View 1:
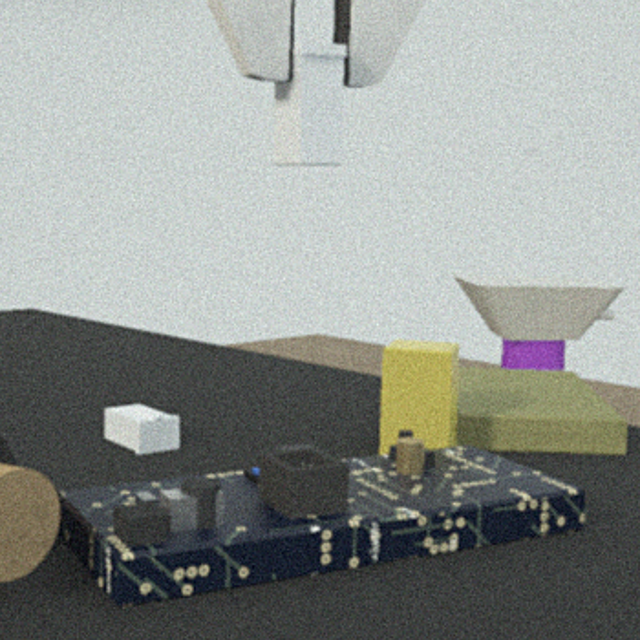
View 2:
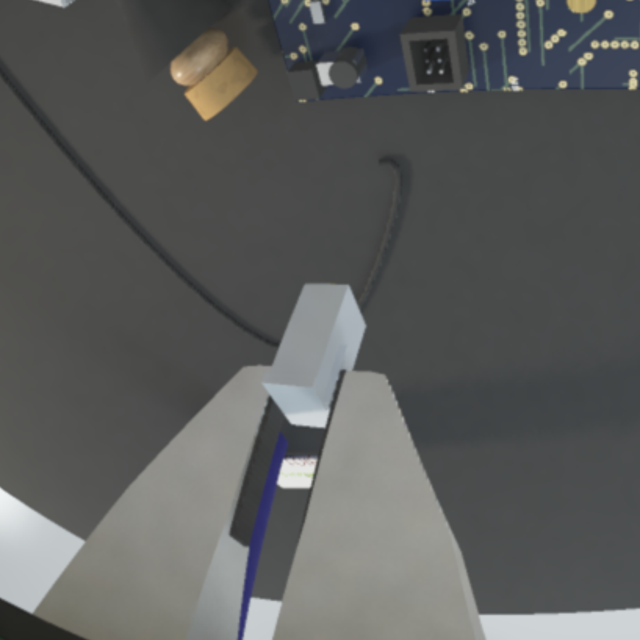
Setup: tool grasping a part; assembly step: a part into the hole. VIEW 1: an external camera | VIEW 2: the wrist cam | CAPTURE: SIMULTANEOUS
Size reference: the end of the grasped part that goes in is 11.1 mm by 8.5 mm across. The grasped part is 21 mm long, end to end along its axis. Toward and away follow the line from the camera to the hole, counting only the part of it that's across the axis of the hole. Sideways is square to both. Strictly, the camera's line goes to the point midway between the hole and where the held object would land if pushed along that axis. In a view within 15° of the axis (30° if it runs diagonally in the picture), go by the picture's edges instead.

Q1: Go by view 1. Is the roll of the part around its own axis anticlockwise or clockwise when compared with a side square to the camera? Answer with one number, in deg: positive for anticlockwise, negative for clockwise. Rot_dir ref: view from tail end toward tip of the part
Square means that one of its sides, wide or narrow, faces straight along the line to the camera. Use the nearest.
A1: 27

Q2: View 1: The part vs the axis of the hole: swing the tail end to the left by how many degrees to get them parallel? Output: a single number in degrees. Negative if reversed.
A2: -1

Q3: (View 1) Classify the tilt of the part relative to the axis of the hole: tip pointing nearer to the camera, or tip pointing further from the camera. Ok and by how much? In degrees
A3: Further, 1 degree

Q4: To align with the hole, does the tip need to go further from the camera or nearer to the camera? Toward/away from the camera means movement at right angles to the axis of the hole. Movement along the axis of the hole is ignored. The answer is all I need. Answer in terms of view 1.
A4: Further

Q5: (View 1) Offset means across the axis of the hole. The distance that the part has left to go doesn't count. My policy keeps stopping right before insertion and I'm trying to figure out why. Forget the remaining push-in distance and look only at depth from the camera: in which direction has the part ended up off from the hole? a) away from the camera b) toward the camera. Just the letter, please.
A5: b

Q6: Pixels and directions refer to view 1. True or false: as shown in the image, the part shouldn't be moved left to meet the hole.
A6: True

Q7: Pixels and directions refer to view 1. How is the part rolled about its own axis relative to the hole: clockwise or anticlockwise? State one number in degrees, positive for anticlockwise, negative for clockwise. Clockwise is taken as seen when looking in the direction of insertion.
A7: 0
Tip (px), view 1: (307, 165)
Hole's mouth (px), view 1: (303, 458)
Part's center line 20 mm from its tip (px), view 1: (308, 54)
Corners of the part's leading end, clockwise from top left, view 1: (273, 165), (300, 165), (342, 165), (314, 165)
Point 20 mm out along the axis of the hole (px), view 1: (305, 362)
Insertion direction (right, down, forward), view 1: [-0.03, 1.00, 0.09]
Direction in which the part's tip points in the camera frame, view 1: [-0.01, 0.99, 0.10]
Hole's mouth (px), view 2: (431, 62)
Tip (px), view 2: (336, 303)
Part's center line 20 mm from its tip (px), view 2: (303, 399)
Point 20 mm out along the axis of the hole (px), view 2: (411, 107)
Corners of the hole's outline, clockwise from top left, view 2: (408, 41), (447, 38), (454, 83), (416, 85)
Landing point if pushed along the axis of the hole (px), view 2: (407, 118)
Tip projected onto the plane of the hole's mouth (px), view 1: (299, 482)

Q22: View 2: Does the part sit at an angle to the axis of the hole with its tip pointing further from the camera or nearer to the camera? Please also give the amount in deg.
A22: Nearer, 1 degree
